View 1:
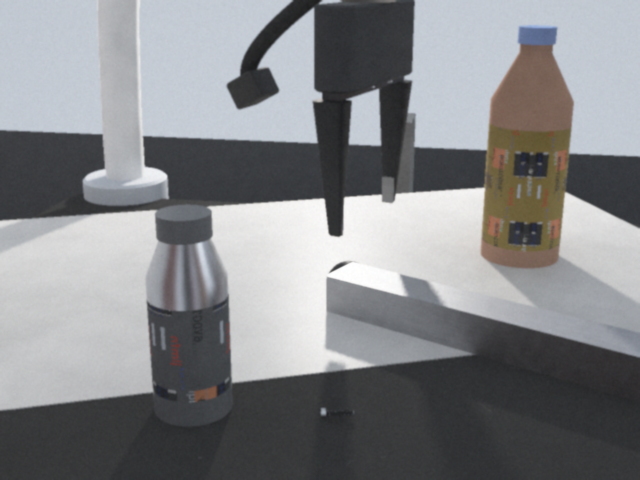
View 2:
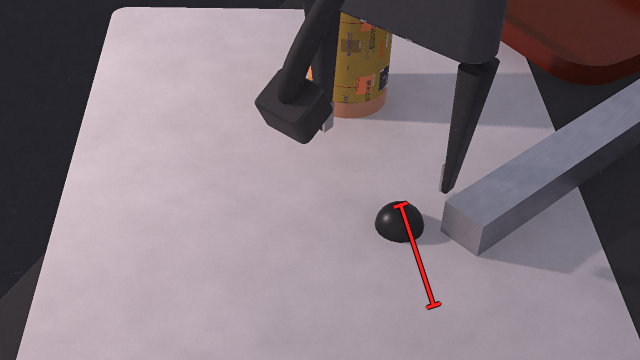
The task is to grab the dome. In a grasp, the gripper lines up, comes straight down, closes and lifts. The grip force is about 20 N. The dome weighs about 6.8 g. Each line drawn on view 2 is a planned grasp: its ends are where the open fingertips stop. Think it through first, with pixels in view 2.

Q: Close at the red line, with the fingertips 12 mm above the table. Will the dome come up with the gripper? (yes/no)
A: Open fingertips: [400, 205] and [433, 305]
Way in: a finger hits the dome at [397, 201].
Answer: no
